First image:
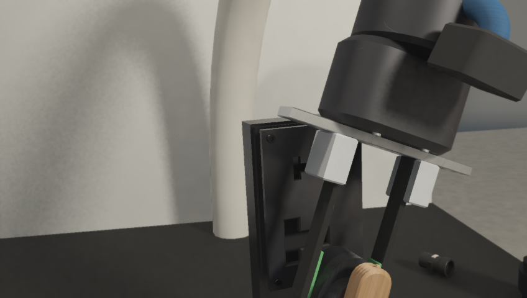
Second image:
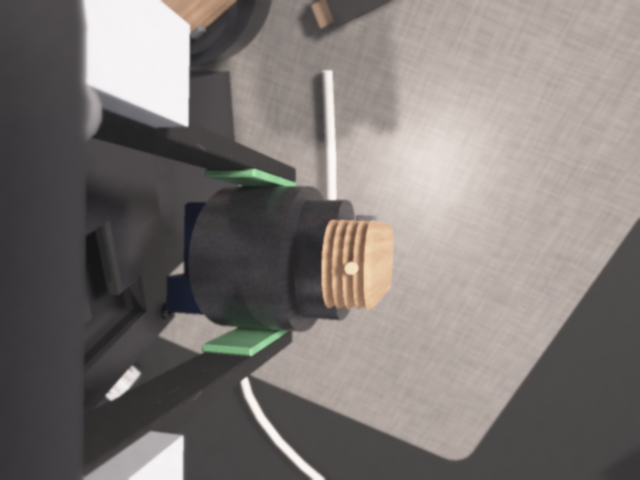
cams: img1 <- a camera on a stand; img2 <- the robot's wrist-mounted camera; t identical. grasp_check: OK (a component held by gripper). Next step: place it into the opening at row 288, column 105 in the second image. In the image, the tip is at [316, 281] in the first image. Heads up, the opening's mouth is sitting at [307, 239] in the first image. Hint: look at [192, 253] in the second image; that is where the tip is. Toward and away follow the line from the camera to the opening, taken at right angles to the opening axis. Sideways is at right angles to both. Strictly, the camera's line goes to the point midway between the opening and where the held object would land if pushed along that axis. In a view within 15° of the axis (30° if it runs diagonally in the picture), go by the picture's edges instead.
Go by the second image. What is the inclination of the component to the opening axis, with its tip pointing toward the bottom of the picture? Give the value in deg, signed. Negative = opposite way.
2
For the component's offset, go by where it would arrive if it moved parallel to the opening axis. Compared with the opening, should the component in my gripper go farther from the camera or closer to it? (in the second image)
It should go closer to the camera.
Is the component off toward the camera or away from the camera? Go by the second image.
away from the camera
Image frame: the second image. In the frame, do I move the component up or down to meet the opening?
down
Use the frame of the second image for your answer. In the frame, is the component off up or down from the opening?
up
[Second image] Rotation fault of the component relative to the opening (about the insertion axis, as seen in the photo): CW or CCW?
CW
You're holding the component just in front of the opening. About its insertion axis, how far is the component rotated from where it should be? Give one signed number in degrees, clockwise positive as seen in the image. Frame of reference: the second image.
+22°
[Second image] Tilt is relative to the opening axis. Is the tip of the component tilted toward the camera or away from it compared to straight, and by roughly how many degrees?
Away from the camera, 3°
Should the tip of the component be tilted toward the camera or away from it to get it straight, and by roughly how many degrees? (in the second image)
Toward the camera, 3°
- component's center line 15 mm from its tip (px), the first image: [328, 291]
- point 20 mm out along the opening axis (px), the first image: [320, 250]
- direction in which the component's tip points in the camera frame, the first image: [-0.36, -0.13, 0.92]
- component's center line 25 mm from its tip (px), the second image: [273, 256]
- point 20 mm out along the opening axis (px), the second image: [178, 295]
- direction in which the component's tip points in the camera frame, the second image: [-0.97, -0.03, 0.23]
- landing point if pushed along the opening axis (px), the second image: [152, 250]
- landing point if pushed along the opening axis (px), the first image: [308, 273]
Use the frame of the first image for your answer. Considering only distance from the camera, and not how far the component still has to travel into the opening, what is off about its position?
It is too far from the camera
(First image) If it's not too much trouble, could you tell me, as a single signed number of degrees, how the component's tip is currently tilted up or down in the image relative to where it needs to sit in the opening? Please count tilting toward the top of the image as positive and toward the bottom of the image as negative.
-4°
